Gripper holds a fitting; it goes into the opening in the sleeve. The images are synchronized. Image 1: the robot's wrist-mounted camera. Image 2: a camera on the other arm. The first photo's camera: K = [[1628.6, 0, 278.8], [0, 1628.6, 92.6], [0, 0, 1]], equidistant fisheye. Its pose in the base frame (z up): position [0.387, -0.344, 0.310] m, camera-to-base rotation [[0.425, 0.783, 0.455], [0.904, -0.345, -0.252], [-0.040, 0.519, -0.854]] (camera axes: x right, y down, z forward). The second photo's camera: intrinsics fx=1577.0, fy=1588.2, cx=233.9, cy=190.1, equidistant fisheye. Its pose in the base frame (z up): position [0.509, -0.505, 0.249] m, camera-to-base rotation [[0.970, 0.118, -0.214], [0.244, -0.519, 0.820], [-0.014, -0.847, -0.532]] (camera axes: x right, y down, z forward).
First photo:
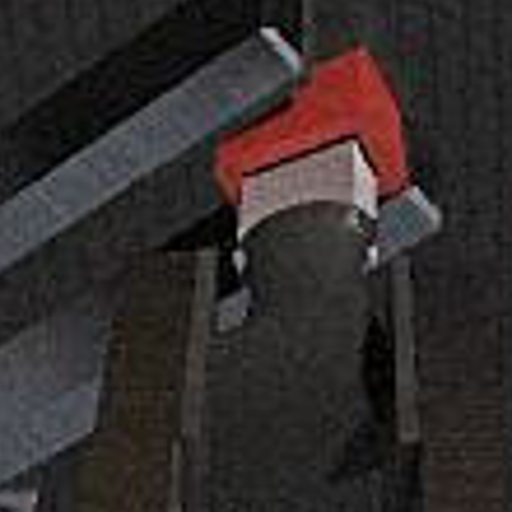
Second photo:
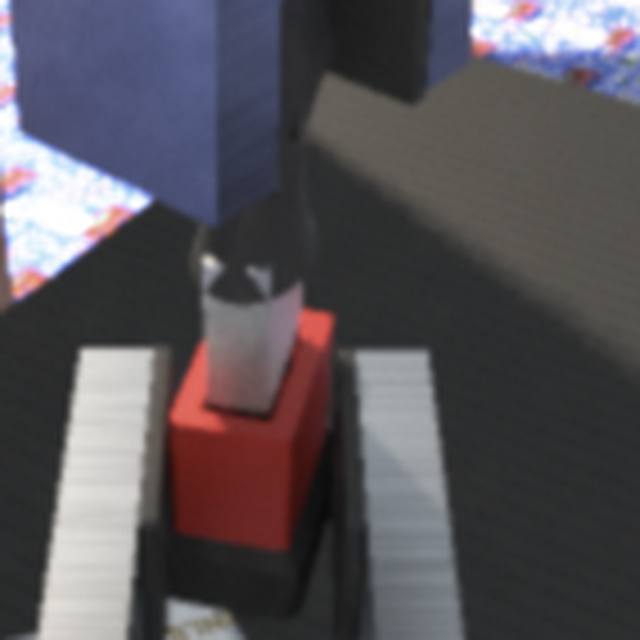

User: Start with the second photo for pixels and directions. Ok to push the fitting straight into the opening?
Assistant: Yes. It's lined up and straight, so guide it straight in.
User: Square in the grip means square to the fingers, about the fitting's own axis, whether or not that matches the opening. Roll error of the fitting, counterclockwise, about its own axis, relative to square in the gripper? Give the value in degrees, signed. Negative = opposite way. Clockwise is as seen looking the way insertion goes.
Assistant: 26
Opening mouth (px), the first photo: [308, 177]
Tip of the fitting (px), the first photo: [309, 177]
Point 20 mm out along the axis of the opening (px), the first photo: [304, 286]
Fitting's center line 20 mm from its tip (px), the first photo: [304, 286]
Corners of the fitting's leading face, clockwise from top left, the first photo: [247, 178], [352, 140], [372, 177], [268, 214]
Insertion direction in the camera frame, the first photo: [0.03, -0.53, 0.85]
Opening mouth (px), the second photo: [254, 366]
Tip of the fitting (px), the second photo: [254, 363]
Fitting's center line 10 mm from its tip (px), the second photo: [254, 278]
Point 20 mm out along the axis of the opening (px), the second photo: [256, 187]
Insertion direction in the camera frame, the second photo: [0.00, 0.85, 0.53]
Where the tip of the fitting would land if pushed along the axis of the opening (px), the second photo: [254, 365]
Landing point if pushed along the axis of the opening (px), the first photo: [309, 176]
